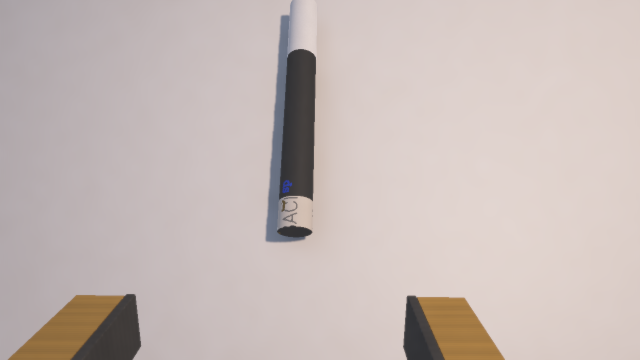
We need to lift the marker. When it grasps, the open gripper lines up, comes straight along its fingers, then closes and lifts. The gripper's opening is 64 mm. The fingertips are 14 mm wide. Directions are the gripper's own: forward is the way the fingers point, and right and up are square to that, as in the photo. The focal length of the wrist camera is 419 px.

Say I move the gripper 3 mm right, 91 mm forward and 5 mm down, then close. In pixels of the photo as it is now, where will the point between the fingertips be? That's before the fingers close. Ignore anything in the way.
(299, 214)

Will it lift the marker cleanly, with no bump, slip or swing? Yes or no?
Yes

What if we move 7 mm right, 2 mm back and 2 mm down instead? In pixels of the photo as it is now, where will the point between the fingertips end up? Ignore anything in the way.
(300, 334)

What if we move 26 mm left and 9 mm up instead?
(159, 287)

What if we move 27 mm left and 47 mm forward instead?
(209, 242)
